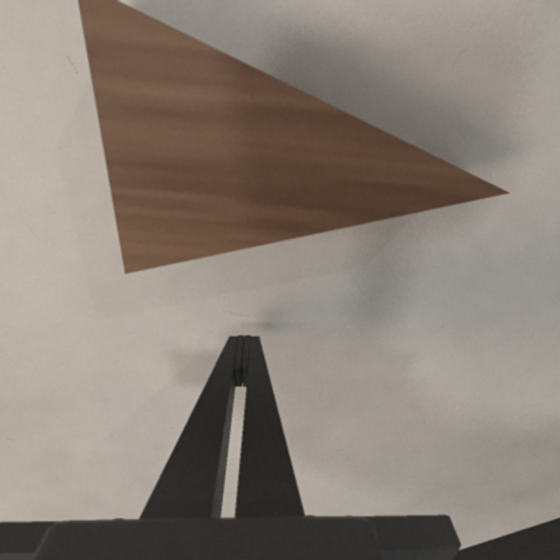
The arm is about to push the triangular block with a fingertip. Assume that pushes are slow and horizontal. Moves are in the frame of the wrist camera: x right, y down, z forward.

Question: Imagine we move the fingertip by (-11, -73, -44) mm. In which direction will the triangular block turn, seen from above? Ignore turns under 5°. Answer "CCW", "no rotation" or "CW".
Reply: CW

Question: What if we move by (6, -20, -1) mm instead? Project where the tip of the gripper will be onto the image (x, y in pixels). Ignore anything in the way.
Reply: (261, 292)
